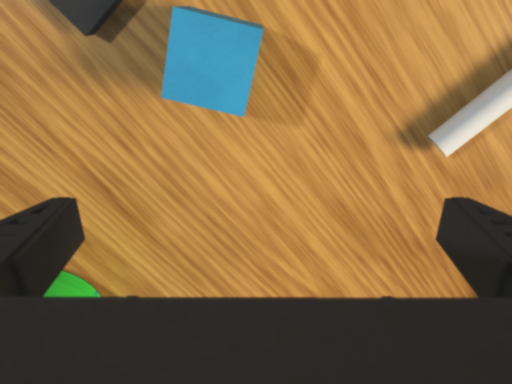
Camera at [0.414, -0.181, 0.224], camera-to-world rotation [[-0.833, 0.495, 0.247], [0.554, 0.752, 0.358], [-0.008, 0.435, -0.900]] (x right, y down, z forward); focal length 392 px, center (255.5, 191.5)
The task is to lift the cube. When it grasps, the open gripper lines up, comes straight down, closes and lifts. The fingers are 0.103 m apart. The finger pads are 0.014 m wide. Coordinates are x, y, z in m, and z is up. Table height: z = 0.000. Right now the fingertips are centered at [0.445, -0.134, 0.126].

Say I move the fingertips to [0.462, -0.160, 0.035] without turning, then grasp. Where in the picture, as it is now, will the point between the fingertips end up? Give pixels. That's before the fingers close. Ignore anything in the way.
[201, 103]

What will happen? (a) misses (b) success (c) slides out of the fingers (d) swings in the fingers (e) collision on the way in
b
